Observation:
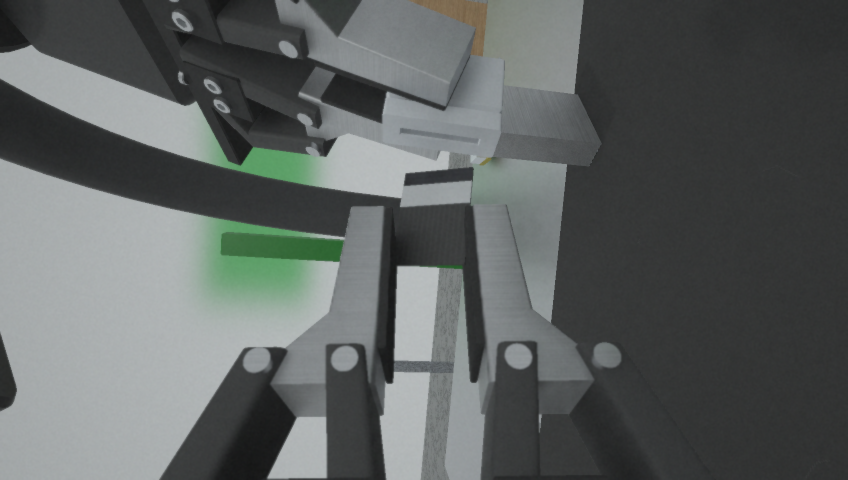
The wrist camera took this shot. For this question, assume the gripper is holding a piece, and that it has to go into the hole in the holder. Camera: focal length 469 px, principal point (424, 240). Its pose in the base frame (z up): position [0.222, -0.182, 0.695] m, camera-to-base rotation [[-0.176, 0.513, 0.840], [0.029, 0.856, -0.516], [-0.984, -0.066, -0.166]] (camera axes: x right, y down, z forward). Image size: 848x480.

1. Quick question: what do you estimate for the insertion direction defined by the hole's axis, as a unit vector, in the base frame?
[-0.13, -0.98, -0.12]
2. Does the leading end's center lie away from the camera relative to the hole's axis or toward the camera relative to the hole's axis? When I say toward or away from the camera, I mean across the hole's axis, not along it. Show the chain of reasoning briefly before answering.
Leading end at (438, 171), hole at (439, 136)
Gap along the axis ≈ 5.1 mm
Pushed straight in, it lands at (440, 154)
Its miss has a component of 17.4 px away from the camera
Scale that way ≈ 2.43 px/mm
Offset = 17.4 / 2.43 = 7.2 mm
=> away
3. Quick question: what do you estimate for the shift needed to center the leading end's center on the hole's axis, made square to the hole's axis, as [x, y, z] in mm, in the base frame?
[-7.0, 0.7, 1.8]
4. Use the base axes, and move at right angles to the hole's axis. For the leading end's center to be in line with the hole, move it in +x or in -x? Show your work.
Move right ≈ -0.8 mm, along [-0.12, 0.14, -0.98]
Move away from the camera ≈ -7.2 mm, along [0.98, -0.11, -0.14]
x: -0.8 × -0.12 + -7.2 × 0.98 = -7.0 mm
=> -x
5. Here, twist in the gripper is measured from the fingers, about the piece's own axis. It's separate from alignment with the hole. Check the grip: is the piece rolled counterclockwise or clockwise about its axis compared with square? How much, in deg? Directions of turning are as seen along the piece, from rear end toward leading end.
counterclockwise, 18°
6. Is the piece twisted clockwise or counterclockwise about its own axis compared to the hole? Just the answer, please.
counterclockwise
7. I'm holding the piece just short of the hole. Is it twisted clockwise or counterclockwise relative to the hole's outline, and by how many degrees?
Counterclockwise, 23 degrees.
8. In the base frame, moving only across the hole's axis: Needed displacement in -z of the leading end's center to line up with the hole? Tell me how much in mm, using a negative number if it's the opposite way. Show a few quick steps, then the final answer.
Move right ≈ -0.8 mm, along [-0.12, 0.14, -0.98]
Move away from the camera ≈ -7.2 mm, along [0.98, -0.11, -0.14]
z: -0.8 × -0.98 + -7.2 × -0.14 = 1.8 mm
=> -1.8
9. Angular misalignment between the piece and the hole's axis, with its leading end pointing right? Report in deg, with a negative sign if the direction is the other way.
0
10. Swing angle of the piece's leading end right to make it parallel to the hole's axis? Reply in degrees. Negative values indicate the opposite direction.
0
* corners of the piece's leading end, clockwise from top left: (405, 173), (472, 166), (473, 168), (406, 175)
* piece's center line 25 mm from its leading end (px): (427, 262)
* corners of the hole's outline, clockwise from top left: (401, 128), (479, 139), (477, 144), (400, 133)
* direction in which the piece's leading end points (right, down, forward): [0.12, -0.90, 0.42]
